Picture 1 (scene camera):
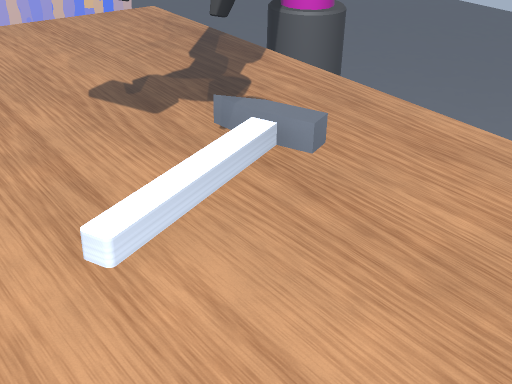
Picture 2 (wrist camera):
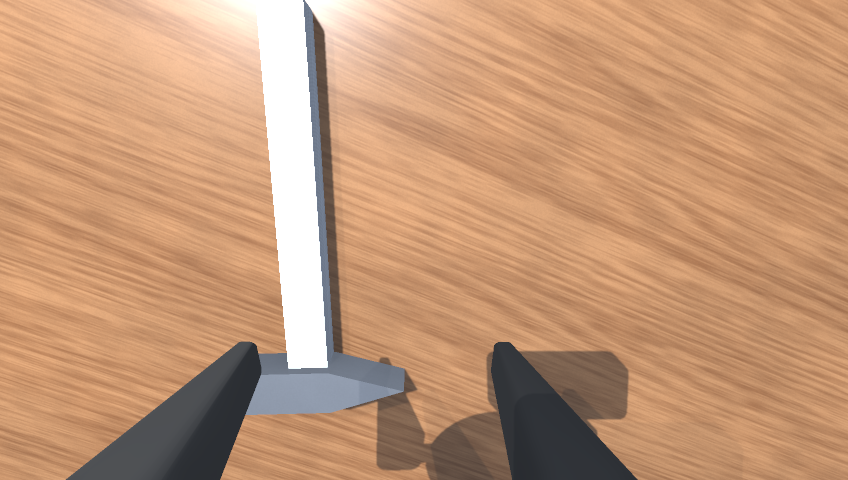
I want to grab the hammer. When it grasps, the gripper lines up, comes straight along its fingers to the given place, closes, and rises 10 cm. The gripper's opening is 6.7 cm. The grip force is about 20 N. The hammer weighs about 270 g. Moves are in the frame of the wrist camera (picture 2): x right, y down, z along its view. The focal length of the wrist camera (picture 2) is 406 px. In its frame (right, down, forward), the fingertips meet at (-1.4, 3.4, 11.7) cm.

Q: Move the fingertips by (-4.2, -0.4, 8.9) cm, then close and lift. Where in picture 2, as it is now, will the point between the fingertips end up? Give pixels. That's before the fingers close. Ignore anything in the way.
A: (314, 298)

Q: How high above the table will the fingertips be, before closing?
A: 0.4 cm

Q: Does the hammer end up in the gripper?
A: Yes

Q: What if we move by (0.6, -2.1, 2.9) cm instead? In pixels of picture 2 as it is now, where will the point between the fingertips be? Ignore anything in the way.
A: (403, 274)

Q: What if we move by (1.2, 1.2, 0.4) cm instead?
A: (419, 392)

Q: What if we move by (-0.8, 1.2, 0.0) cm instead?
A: (350, 400)

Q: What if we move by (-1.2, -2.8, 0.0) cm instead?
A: (336, 258)

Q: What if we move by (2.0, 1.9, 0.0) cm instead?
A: (445, 423)

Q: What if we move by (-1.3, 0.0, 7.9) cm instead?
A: (368, 309)

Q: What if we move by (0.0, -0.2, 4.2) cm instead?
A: (389, 320)

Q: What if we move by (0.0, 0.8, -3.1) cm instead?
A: (358, 438)
